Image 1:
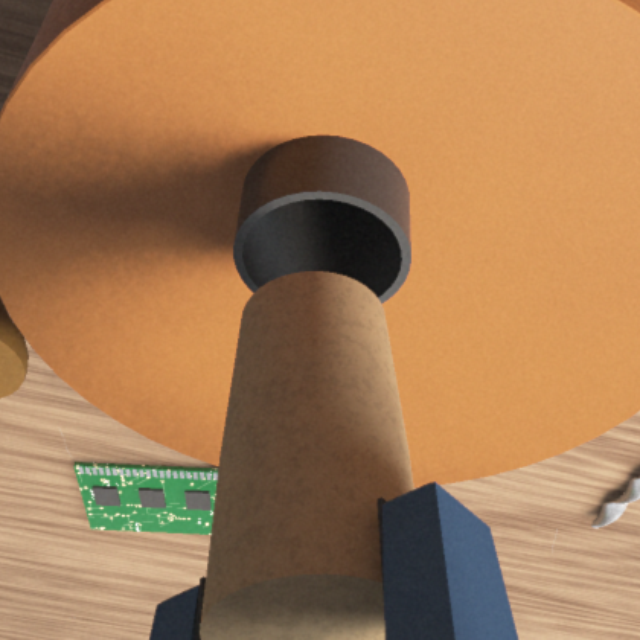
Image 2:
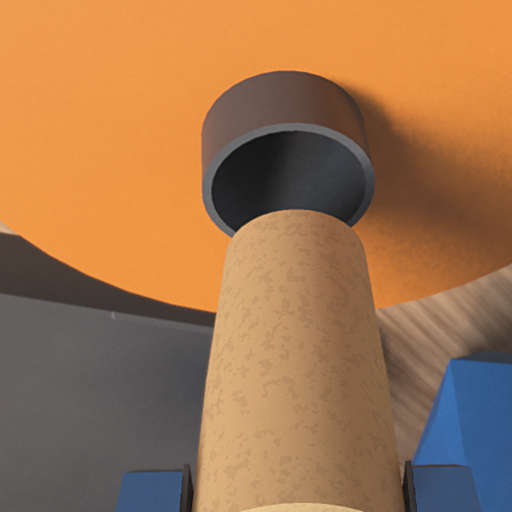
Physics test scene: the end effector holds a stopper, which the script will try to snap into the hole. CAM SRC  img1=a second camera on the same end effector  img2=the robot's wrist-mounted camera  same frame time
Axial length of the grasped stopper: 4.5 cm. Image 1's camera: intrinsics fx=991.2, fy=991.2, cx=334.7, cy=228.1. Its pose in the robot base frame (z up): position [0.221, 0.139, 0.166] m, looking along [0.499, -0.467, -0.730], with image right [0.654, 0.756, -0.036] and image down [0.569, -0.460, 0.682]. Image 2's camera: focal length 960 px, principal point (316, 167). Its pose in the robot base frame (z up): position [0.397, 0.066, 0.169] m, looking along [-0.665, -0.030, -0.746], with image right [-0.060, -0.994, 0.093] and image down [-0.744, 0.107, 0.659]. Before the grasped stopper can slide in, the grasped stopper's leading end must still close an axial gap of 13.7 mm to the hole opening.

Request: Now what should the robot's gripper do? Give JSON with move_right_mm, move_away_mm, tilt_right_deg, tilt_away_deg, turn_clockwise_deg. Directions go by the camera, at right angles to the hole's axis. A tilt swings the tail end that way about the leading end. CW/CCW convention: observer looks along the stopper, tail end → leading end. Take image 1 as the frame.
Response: {"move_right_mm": 0.6, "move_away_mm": 0.8, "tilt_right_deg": -3, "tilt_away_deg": 2, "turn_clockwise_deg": 0}
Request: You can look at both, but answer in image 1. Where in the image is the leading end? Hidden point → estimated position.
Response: (313, 323)
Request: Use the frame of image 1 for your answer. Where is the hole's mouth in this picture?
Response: (322, 259)
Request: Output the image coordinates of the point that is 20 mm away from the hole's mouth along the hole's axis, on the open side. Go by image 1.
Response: (315, 363)
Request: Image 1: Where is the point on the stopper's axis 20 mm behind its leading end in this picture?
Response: (314, 441)
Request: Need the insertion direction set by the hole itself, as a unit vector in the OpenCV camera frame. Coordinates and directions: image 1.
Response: [0.04, -0.68, 0.73]
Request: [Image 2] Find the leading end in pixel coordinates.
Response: (295, 260)
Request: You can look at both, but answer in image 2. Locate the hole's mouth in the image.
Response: (289, 190)
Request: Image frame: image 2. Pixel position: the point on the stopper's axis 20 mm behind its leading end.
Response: (296, 374)
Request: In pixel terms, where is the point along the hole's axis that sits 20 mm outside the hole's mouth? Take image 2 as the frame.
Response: (299, 288)
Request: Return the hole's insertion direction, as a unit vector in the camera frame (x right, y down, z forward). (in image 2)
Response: [-0.09, -0.66, 0.75]
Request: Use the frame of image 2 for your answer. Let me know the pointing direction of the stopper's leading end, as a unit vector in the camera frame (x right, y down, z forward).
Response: [-0.02, -0.66, 0.75]
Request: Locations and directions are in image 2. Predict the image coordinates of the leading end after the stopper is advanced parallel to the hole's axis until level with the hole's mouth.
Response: (288, 195)
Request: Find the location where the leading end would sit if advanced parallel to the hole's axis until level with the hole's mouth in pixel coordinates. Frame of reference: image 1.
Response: (318, 254)
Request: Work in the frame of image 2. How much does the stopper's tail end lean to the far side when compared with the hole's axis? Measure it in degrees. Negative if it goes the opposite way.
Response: -1
